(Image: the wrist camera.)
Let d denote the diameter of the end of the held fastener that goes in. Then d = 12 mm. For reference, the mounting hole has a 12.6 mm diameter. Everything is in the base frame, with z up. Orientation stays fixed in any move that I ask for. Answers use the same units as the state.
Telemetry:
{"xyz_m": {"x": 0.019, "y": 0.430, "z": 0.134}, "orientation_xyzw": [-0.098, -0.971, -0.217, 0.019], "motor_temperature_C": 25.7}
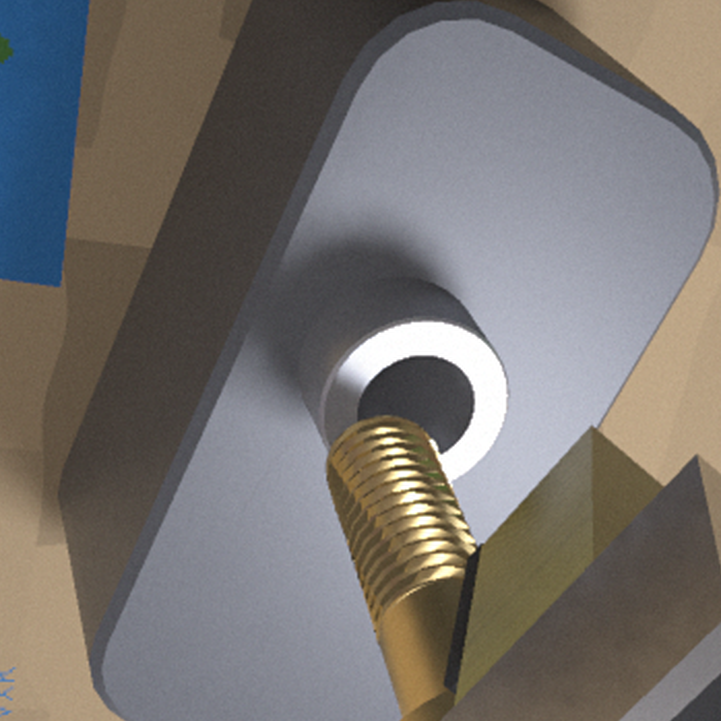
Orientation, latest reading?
[-0.098, -0.971, -0.217, 0.019]

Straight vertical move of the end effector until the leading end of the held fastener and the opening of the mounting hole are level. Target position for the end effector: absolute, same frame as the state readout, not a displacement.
{"x": 0.019, "y": 0.430, "z": 0.133}

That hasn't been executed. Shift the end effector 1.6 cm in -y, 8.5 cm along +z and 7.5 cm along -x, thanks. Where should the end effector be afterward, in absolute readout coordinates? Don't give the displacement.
{"x": -0.056, "y": 0.414, "z": 0.219}
